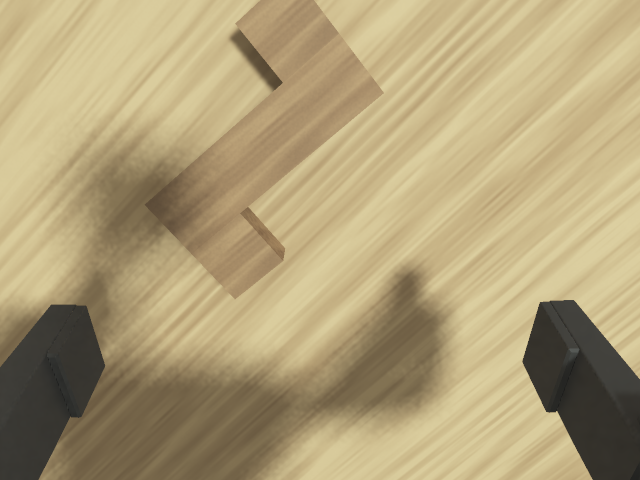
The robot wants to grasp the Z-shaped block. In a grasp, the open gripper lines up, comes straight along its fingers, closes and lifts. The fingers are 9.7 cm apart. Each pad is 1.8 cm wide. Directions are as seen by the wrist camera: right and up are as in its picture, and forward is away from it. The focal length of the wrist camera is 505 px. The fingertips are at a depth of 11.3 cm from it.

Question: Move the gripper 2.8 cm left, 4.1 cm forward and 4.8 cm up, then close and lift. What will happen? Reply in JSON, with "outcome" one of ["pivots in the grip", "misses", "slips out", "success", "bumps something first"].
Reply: {"outcome": "success"}

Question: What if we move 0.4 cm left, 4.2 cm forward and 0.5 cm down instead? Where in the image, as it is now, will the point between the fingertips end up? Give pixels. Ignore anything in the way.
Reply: (304, 325)

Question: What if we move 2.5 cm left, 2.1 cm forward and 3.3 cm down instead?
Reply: (220, 444)
